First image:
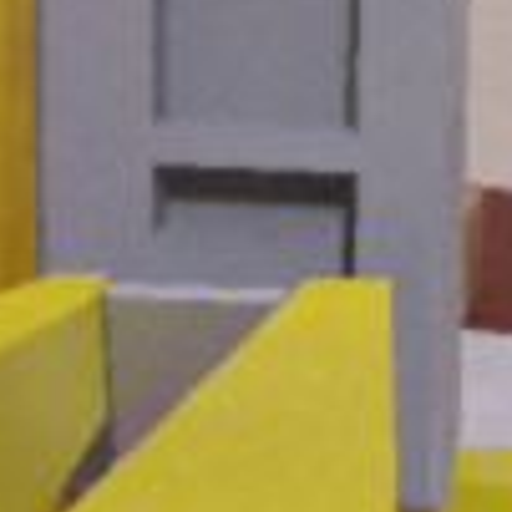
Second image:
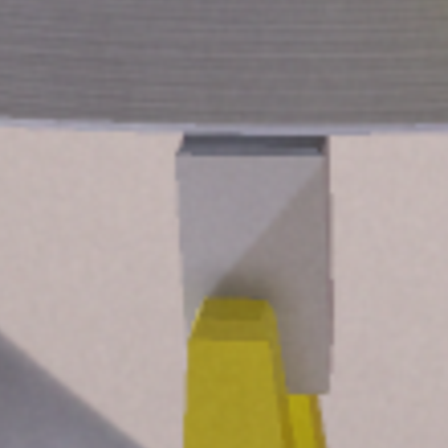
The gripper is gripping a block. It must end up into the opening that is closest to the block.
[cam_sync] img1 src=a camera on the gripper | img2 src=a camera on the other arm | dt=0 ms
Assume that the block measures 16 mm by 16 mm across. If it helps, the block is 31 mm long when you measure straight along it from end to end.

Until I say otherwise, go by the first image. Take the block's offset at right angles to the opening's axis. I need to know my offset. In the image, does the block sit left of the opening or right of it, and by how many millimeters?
Right of it, 1.9 mm
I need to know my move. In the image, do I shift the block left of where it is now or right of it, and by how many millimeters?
Left of it, 1.9 mm
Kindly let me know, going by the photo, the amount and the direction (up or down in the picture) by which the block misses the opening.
Down, 0.8 mm
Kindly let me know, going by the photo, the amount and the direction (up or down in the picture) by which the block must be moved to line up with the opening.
Up, 0.8 mm
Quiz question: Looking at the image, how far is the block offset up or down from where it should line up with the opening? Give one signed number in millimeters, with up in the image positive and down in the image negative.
-0.8 mm
